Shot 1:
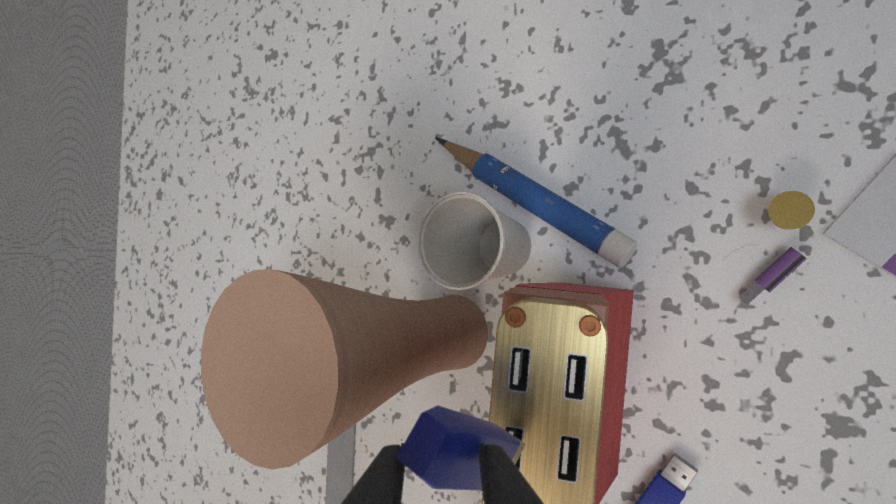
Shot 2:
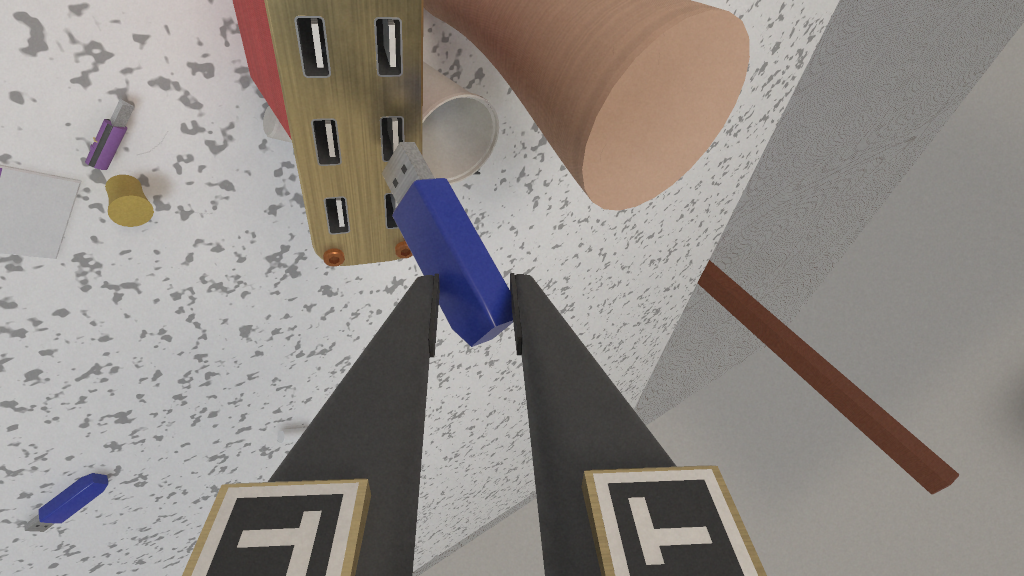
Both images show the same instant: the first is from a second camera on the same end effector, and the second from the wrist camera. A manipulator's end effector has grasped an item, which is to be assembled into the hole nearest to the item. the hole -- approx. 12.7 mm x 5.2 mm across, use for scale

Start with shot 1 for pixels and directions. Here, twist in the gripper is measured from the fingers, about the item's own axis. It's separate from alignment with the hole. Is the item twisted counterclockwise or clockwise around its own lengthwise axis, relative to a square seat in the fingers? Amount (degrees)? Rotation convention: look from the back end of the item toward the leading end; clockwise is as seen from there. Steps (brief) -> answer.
Across its leading end, its midline runs from [499, 478] to [519, 439]
Square in the fingers, that would run from [510, 482] to [508, 436]
So it's rolled about 34° clockwise
So: Clockwise, 34°
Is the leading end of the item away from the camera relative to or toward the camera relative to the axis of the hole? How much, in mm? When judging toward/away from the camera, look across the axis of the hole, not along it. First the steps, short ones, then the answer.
Shot 1: leading end at [509, 458], hole at [512, 448]
Shot 2: leading end at [397, 157], hole at [392, 139]
Let g be the gap along the axis, d the offset away from shot 1's camera, and s the offset to the right in shot 1
s ≈ 0.0 mm
In shot 1 it looks 2.8 mm out along the axis: 0.35 g + 0.94 d = 2.8
In shot 2 it looks 4.4 mm out along the axis: 0.55 g - 0.78 d - 0.32 s = 4.4
Solving: g = 8.0 mm, d = 0.0 mm
So: 0.0 mm
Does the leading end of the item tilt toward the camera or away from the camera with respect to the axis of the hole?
Away
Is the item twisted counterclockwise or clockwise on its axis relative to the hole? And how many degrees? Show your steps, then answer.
Across its leading end, its midline runs from [499, 478] to [519, 439]
Matched to the hole, that would run from [505, 481] to [513, 436]
So it's rolled about 21° clockwise
So: Clockwise, 21°
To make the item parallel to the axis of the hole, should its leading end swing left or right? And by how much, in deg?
Left, 20°
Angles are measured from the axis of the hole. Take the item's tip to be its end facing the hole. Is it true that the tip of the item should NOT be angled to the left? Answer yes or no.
no
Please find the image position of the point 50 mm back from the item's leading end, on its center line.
[424, 444]
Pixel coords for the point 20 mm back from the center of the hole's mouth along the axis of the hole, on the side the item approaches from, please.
[504, 475]
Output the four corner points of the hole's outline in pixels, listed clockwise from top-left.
[505, 426], [523, 429], [519, 471], [501, 468]
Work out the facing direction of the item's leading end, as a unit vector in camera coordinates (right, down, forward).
[0.45, 0.38, 0.81]
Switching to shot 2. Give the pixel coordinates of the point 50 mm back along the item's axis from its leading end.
[491, 329]
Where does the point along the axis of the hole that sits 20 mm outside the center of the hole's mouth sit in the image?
[405, 186]
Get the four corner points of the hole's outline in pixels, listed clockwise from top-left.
[381, 117], [402, 117], [403, 159], [383, 160]
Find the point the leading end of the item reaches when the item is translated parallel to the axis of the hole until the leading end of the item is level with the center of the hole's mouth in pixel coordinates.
[392, 139]
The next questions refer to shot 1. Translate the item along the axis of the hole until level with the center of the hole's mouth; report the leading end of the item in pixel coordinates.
[512, 448]
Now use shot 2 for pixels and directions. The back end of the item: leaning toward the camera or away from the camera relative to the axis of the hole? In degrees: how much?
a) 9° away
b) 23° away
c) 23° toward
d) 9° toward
b
